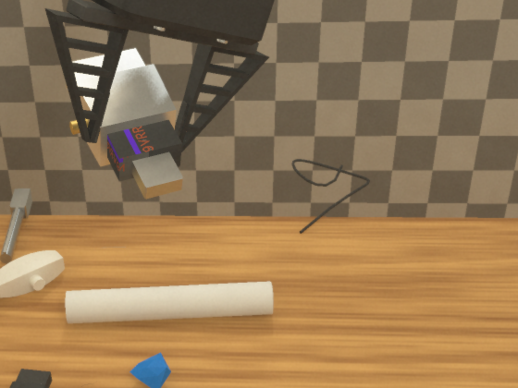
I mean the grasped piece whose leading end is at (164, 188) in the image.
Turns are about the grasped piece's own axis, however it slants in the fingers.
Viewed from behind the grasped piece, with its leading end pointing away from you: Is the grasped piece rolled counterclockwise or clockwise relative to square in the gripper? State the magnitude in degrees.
Clockwise, 25 degrees
